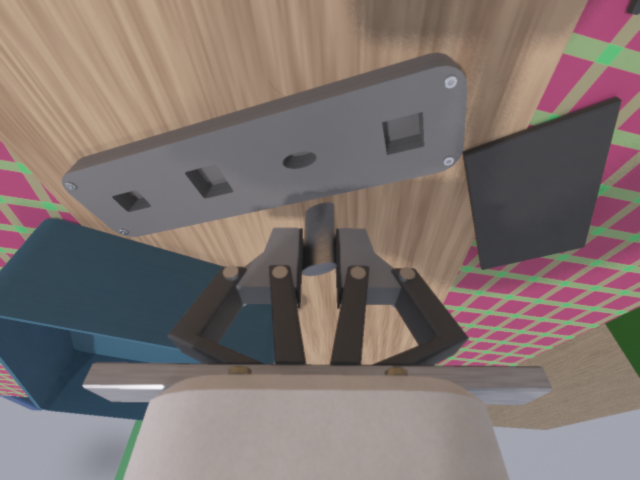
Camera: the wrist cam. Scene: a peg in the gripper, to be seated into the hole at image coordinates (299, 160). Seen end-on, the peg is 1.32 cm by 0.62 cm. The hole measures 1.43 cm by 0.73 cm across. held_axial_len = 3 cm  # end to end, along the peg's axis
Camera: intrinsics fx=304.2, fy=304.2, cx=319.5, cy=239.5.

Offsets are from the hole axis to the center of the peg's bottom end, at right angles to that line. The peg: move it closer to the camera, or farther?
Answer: Closer
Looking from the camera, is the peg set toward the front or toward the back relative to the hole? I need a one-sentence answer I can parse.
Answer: It is set toward the back.
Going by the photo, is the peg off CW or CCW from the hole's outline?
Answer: It's off 10° CCW.
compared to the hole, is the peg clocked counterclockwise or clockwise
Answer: counterclockwise
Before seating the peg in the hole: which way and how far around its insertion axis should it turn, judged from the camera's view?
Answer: clockwise 10°
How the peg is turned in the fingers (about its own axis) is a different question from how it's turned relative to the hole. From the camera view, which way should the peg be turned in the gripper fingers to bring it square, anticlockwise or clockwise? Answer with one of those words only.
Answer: clockwise
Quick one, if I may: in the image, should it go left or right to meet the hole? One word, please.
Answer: left
